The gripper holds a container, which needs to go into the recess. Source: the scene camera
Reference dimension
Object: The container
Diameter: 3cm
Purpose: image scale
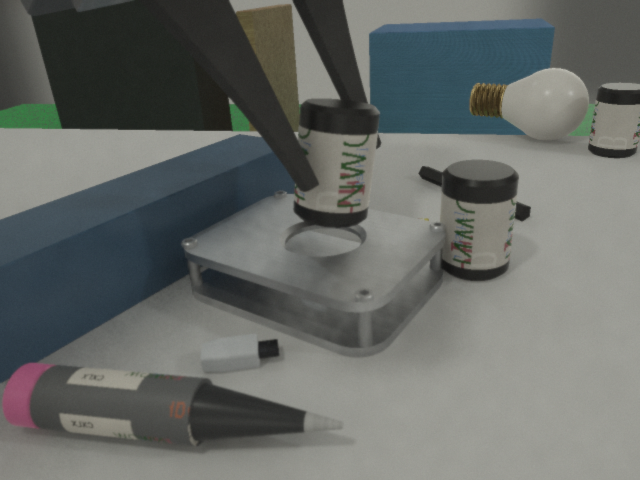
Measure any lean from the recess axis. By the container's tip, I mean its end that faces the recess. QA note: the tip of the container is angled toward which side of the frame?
Left
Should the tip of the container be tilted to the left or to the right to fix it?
The tip should be tilted to the right.
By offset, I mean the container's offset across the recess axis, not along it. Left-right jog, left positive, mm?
3 mm
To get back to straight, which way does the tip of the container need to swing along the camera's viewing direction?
Away from the camera
